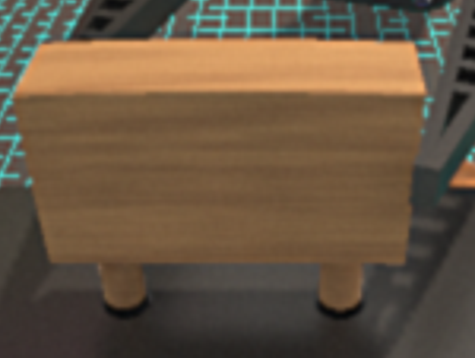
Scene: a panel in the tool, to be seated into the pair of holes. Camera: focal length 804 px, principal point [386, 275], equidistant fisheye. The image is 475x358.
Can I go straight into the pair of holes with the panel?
Yes. It's lined up and straight, so slide it straight in.
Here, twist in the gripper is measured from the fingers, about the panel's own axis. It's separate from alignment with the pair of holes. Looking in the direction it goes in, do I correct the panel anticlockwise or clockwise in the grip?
clockwise
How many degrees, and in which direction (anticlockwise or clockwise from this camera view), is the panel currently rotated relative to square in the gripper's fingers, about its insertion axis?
16°, anticlockwise
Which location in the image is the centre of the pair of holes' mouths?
[232, 301]
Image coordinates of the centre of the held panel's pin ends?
[231, 295]
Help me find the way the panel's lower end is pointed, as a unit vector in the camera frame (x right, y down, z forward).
[-0.08, 0.72, 0.69]
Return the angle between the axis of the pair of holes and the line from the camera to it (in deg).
44 degrees
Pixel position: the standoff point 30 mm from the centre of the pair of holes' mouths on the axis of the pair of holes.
[223, 172]
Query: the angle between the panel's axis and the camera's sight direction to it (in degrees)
45 degrees
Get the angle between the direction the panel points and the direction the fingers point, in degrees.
90 degrees
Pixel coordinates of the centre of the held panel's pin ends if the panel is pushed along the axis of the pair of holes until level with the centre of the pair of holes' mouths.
[232, 300]
